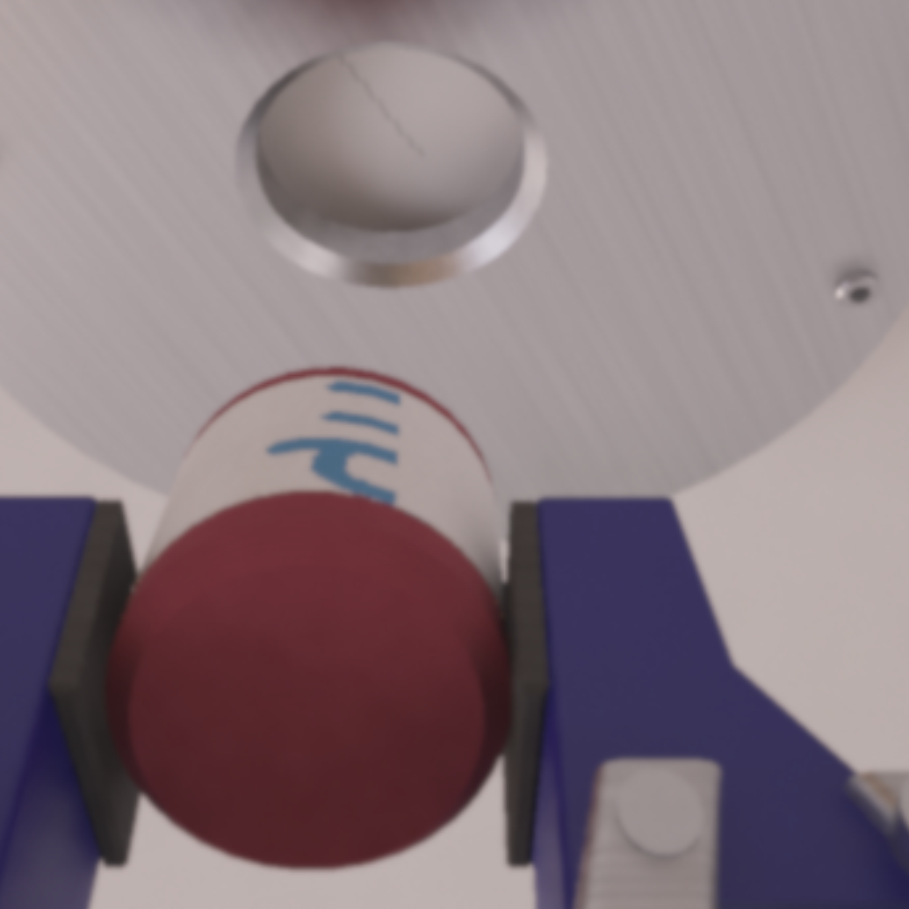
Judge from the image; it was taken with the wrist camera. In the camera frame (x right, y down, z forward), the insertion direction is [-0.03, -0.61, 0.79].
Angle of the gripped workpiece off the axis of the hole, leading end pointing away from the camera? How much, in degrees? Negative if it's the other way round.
23
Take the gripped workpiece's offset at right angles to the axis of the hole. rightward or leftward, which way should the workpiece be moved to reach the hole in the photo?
rightward
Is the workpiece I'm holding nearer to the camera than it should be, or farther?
It's farther than it should be.
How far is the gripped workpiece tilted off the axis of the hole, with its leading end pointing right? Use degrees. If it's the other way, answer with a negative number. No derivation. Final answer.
2
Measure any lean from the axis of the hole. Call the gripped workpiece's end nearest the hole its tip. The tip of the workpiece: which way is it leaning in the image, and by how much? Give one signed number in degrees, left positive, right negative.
-2°
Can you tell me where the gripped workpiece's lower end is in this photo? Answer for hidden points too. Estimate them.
(336, 503)
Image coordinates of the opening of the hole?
(391, 174)
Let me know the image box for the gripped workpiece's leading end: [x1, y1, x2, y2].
[203, 379, 470, 620]
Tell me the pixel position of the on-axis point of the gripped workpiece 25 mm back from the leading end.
(310, 696)
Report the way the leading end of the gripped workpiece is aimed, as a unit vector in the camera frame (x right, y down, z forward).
[-0.02, -0.25, 0.97]
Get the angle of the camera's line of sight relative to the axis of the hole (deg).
38°
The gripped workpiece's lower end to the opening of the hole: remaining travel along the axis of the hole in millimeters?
41 mm
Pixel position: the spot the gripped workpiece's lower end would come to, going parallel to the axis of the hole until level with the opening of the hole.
(351, 196)
